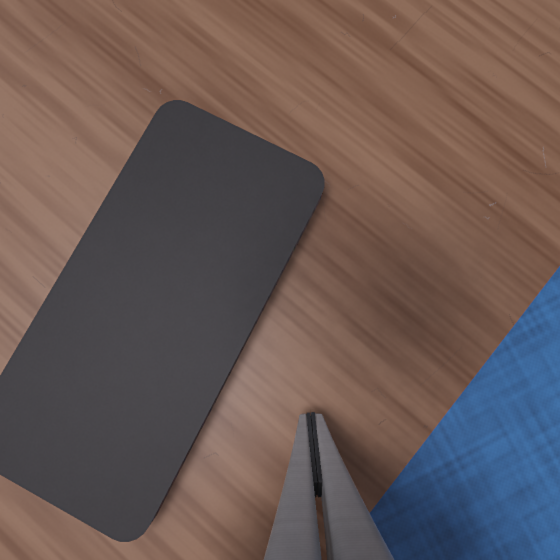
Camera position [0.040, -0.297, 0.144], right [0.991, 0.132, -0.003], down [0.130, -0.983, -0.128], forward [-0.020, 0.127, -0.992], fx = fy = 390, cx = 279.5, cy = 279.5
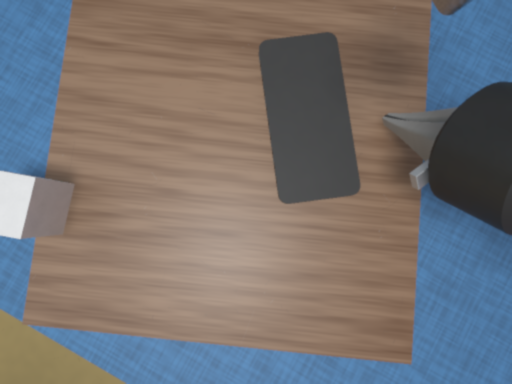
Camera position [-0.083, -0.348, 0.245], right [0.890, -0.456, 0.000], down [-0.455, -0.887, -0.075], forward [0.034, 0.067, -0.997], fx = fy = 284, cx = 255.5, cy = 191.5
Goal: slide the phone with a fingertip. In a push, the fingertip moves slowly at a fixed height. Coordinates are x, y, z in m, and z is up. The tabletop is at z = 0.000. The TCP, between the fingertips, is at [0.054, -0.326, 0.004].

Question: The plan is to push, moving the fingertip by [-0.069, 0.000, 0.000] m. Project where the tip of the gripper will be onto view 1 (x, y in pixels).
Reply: [114, 392]

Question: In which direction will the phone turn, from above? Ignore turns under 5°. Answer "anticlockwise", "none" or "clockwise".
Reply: clockwise
